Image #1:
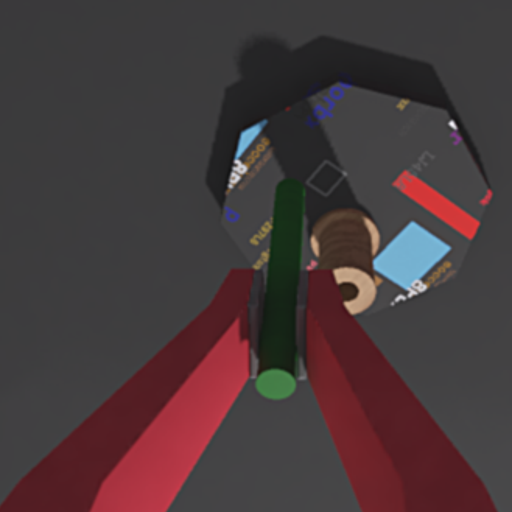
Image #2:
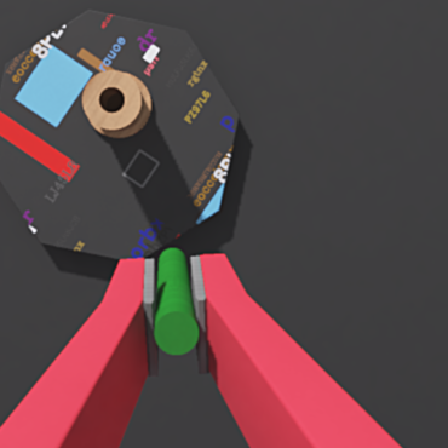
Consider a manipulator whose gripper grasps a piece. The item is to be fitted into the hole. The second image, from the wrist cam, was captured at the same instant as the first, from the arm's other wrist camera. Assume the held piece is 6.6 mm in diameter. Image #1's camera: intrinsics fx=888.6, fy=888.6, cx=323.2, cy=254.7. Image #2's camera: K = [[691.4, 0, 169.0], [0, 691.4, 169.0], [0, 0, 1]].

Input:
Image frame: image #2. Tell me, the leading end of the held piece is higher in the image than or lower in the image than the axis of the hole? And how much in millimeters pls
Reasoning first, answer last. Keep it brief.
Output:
Tip at (172, 261), hole at (111, 99)
Gap along the axis ≈ 16.9 mm
Pushed straight in, it lands at (172, 250)
Its miss has a component of 151.0 px toward the bottom of the picture
Scale that way ≈ 3.78 px/mm
Offset = 151.0 / 3.78 = 39.9 mm
Answer: Lower, 39.9 mm

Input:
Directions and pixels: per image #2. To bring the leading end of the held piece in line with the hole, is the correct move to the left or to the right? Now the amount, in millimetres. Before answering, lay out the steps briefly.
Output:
Tip at (172, 261), hole at (111, 99)
Gap along the axis ≈ 16.9 mm
Pushed straight in, it lands at (172, 250)
Its miss has a component of 60.0 px to the right
Scale that way ≈ 3.79 px/mm
Offset = 60.0 / 3.79 = 15.8 mm
Answer: Left, 15.8 mm

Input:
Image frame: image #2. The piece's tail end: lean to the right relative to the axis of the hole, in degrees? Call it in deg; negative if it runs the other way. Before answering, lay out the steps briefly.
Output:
Tip at (172, 261)
50 mm back along its center line: (175, 311)
If it were straight, that would be at (175, 312)
The difference has a component of 0.1 px to the left
At about 5.93 px/mm, that's 0.1 / 5.93 = 0.0 mm
Its tail end leans asin(0.0 / 50) = 0° that way
Answer: 0

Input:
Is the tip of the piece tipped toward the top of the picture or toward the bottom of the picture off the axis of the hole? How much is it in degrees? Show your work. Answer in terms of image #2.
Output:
Tip at (172, 261)
50 mm back along its center line: (175, 311)
If it were straight, that would be at (175, 312)
The difference has a component of 0.7 px toward the top of the picture
At about 5.87 px/mm, that's 0.7 / 5.87 = 0.1 mm
Its tail end leans asin(0.1 / 50) = 0° that way
Answer: 0°

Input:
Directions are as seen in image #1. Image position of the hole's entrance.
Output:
(346, 291)

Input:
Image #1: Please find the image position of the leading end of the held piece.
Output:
(290, 191)

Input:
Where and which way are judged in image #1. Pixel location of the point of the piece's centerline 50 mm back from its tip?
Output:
(279, 333)

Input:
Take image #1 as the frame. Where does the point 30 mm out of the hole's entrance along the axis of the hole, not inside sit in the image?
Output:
(348, 367)

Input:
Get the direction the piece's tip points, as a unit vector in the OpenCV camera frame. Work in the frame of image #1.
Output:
[0.01, -0.57, 0.82]

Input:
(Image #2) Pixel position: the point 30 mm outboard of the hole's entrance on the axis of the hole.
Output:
(101, 91)

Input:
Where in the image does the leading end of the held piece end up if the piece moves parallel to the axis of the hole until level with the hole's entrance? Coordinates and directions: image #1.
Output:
(292, 155)
